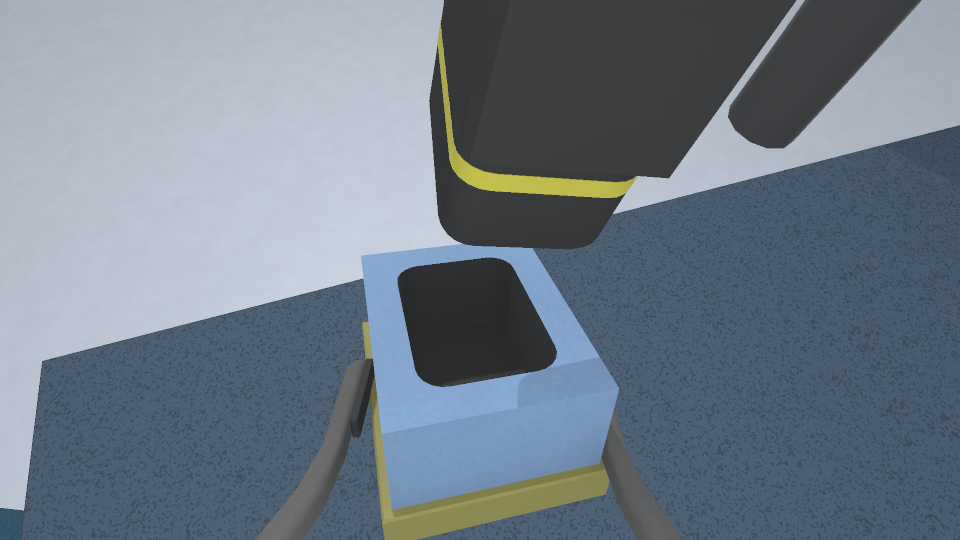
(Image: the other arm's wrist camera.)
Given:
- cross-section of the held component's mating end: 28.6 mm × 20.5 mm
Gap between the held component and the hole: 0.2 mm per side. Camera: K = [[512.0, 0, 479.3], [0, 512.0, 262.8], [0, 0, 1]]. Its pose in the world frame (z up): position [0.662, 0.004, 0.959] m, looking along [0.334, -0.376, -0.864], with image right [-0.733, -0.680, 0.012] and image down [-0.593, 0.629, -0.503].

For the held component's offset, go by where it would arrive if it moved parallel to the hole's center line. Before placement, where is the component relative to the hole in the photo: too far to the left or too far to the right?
It's too far to the right.
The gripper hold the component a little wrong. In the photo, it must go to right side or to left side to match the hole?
Left side
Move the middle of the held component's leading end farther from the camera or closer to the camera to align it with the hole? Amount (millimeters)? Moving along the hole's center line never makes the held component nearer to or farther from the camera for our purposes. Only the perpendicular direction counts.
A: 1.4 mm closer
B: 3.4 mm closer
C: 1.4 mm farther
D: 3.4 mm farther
A
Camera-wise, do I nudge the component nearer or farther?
nearer
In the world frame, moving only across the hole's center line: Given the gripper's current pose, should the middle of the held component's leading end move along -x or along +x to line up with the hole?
+x
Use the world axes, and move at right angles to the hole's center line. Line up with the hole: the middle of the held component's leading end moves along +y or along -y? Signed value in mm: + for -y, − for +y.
-3.9
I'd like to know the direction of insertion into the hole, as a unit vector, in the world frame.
[-0.28, 0.32, -0.90]
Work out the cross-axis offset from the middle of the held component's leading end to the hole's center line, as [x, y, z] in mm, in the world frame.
[2.6, 3.9, 0.6]
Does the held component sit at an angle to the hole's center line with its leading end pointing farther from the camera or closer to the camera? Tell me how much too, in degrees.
Farther, 20°
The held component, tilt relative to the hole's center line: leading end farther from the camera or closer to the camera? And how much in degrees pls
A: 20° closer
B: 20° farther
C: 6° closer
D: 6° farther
B
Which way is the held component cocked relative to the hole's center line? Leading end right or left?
Left
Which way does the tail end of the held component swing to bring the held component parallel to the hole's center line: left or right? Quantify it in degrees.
Left, 11°
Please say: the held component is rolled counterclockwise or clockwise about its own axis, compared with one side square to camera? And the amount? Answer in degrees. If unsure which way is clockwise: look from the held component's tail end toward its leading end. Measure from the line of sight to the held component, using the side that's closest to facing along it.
Counterclockwise, 21°
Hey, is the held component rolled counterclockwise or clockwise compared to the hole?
Clockwise
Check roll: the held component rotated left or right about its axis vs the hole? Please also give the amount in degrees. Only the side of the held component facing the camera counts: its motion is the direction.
Left, 6°
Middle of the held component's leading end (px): x=507, y=166
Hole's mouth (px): x=470, y=311
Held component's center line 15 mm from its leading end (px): x=539, y=70
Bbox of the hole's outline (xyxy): [394, 255, 565, 391]
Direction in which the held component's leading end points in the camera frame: [-0.20, 0.56, 0.80]
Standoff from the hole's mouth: 24.7 mm
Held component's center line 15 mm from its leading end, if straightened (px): x=514, y=48
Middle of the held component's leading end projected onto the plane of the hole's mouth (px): x=498, y=307
